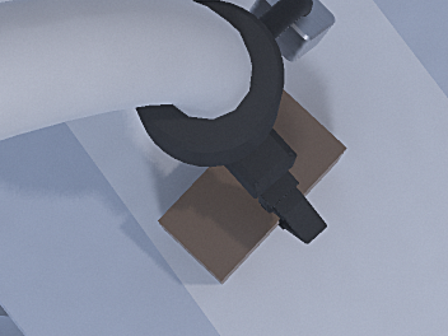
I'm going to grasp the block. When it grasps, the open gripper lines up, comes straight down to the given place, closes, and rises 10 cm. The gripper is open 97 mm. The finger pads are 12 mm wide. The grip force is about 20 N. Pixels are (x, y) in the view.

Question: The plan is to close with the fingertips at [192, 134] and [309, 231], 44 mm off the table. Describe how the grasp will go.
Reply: It's held firmly, and lifts cleanly.
